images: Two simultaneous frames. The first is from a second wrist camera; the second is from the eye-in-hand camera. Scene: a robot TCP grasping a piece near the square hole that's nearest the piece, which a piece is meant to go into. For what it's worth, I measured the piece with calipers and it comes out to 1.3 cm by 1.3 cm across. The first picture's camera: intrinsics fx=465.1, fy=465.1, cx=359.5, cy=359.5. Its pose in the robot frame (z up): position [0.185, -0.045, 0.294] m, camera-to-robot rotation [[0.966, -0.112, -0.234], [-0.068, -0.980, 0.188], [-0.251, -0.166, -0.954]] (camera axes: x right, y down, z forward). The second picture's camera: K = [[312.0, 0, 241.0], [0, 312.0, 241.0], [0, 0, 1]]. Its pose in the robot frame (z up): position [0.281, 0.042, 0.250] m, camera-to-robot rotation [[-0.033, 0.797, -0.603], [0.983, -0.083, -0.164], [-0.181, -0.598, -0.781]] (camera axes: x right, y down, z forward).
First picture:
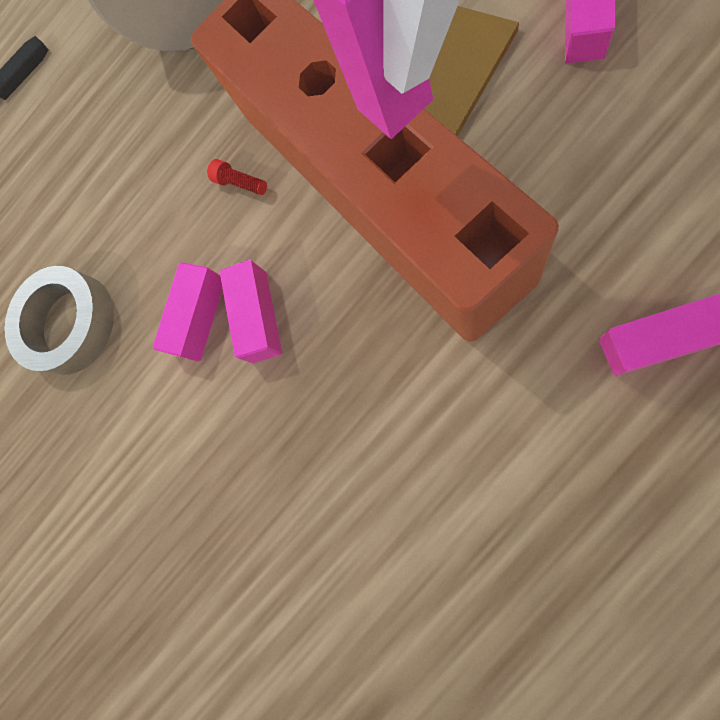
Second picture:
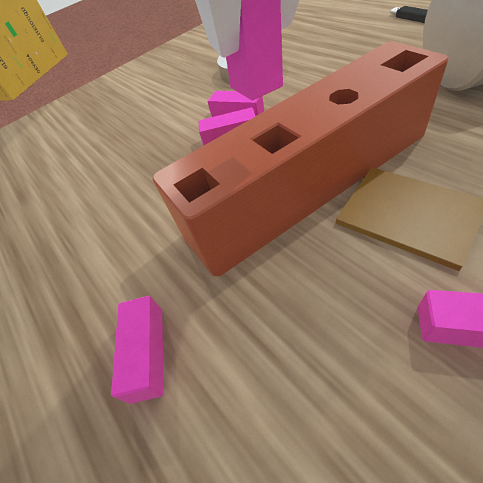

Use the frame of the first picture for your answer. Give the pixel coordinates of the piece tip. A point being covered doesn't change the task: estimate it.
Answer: (395, 106)
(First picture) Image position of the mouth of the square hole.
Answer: (396, 150)
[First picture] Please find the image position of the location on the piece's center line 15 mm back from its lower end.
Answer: (379, 54)
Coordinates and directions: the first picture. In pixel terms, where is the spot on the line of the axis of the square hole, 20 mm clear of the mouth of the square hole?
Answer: (382, 101)
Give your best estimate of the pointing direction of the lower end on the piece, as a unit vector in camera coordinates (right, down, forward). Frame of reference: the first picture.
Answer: [0.29, 0.21, 0.94]
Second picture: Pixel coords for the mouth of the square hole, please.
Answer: (275, 137)
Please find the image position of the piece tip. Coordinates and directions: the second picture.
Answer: (256, 88)
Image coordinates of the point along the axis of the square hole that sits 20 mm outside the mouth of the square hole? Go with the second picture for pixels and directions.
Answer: (269, 88)
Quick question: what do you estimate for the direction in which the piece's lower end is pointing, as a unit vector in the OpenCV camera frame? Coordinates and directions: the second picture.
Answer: [0.13, 0.63, 0.77]
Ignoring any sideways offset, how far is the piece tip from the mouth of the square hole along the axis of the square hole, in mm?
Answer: 22.5 mm
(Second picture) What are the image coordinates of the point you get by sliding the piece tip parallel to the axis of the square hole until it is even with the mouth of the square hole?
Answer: (264, 143)
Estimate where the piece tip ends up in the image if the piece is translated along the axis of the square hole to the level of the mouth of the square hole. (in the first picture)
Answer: (409, 161)
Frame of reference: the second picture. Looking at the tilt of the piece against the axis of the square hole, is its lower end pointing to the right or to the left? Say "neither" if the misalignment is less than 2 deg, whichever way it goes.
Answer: Left
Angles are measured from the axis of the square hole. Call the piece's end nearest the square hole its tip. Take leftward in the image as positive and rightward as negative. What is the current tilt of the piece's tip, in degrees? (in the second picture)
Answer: 3°
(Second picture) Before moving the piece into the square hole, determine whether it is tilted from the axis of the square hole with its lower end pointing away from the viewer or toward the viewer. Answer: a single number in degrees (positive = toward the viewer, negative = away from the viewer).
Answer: 2
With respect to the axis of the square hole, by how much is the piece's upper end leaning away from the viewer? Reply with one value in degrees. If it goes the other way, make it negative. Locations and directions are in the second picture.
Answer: 2
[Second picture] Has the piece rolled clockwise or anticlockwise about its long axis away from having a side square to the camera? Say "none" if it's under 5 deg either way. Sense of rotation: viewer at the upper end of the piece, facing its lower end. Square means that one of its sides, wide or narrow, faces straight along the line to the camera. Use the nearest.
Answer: Anticlockwise
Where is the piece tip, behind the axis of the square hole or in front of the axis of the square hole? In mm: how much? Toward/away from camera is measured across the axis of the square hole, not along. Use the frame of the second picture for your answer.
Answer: 3.0 mm in front
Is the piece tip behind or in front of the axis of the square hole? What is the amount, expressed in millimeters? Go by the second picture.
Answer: 3.0 mm in front
